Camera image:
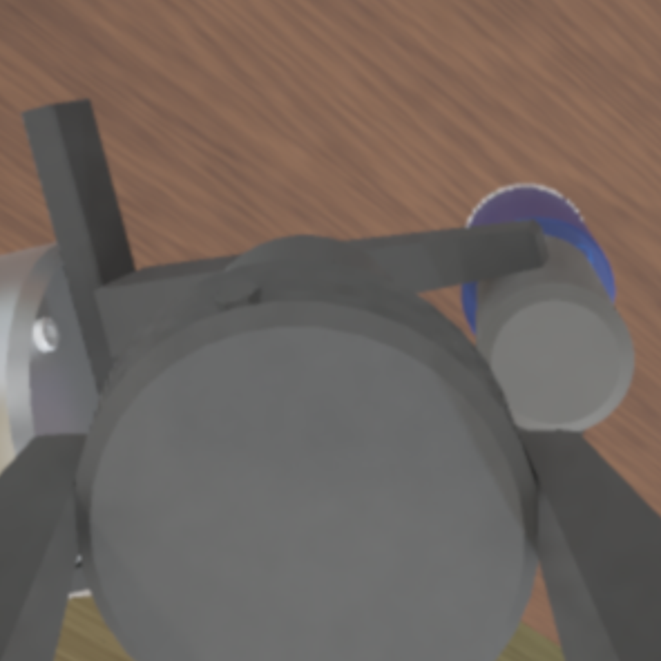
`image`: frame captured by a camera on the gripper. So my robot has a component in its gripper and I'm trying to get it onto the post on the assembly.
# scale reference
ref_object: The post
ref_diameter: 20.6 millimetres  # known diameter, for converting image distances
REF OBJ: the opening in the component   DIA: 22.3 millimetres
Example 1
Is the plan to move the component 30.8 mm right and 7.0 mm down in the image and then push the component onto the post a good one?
Not yet. Tilt the component's back end 8 degrees left and 11 degrees up in the image, pivoting on its leading end. Then make that move, and guide it straight on.
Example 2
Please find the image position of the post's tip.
(555, 362)
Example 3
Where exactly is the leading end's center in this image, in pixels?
(304, 331)
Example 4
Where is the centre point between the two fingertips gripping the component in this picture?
(305, 447)
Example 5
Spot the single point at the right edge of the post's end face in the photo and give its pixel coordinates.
(620, 365)
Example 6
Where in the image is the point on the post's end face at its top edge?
(557, 300)
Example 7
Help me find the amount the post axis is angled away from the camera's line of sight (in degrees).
14
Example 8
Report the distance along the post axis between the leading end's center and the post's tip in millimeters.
Can't tell exactly when looking along the axis: roughly 9 to 27 mm. A look from the side would help.
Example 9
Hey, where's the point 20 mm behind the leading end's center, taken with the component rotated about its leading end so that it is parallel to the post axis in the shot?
(279, 370)
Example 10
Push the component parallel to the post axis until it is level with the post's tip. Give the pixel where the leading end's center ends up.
(322, 303)
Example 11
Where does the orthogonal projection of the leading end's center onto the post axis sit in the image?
(564, 398)
